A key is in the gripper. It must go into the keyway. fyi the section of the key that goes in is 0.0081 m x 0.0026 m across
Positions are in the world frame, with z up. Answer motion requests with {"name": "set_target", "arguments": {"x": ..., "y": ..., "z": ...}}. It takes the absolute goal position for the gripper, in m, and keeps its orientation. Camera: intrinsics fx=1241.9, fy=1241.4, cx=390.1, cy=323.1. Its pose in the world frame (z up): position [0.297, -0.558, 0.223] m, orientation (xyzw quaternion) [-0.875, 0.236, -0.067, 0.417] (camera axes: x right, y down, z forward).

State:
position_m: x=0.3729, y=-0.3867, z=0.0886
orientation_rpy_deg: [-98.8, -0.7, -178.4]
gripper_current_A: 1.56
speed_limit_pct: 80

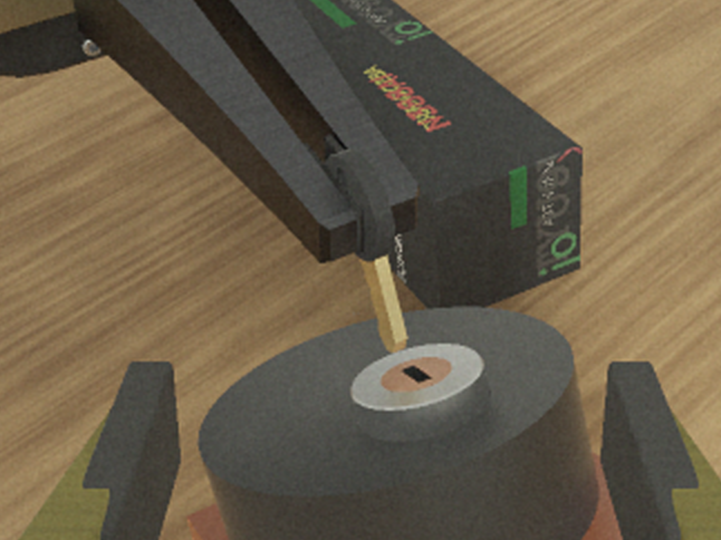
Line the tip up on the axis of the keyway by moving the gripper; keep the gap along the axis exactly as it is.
{"name": "set_target", "arguments": {"x": 0.3732, "y": -0.3931, "z": 0.0908}}
